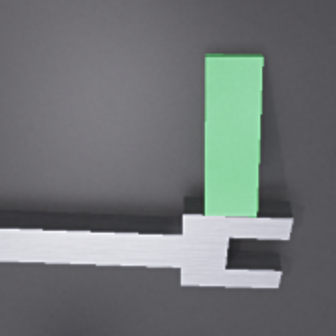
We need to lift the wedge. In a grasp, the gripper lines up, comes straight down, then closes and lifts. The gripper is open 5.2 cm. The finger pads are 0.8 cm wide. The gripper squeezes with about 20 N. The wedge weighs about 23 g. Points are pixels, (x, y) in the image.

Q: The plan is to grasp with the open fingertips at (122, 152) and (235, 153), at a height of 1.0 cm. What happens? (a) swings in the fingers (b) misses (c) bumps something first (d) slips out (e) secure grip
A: c
